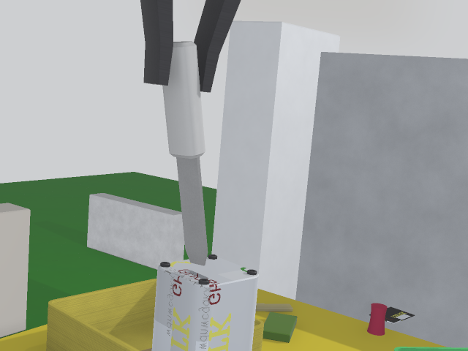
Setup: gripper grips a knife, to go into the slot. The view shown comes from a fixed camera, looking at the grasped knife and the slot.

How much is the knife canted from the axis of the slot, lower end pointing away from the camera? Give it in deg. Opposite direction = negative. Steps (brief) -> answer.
If it were straight, the knife would be seen about 74° from end-on
It's seen about 67° from end-on
Its top leans 74 - 67 = 7° toward the camera, so its lower end points away from the camera
So: +7

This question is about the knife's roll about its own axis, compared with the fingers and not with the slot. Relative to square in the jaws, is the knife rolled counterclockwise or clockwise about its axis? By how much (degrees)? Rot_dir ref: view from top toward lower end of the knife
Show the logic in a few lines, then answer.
Across its lower end, its midline runs from [191, 262] to [204, 265]
Square in the fingers, that would run from [193, 261] to [201, 266]
So it's rolled about 23° counterclockwise
So: Counterclockwise, 23 degrees

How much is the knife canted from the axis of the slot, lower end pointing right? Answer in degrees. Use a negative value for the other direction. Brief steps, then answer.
Lower end at [197, 263]
50 mm back along its center line: [189, 178]
If it were straight, that would be at [204, 176]
The difference has a component of 14.6 px left
At about 1.84 px/mm, that's 14.6 / 1.84 = 7.9 mm
Its top leans asin(7.9 / 50) = 9° that way, so its lower end points right
So: +9
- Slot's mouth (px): [196, 274]
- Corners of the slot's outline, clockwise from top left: [184, 271], [190, 270], [209, 278], [203, 279]
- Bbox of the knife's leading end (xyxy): [190, 262, 205, 265]
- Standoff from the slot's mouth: 6.2 mm
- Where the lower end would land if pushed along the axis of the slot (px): [196, 274]
